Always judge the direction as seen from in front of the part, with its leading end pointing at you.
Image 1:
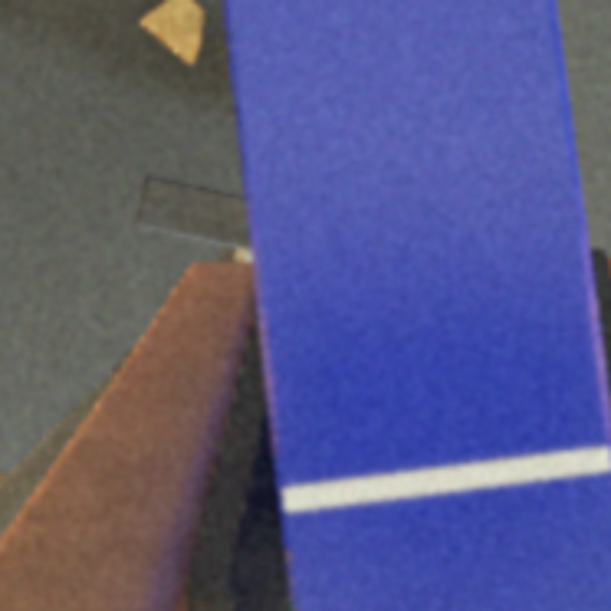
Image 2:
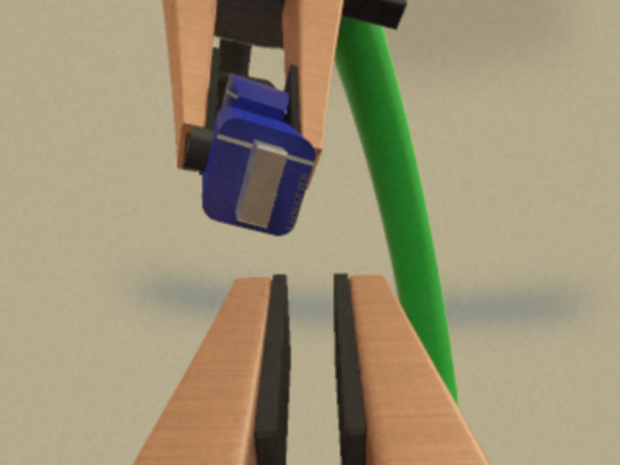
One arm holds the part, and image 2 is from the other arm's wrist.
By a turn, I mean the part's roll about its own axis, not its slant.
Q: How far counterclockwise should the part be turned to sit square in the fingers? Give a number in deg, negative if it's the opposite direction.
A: 5.8

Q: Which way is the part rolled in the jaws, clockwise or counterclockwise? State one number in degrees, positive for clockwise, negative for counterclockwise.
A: 5.8
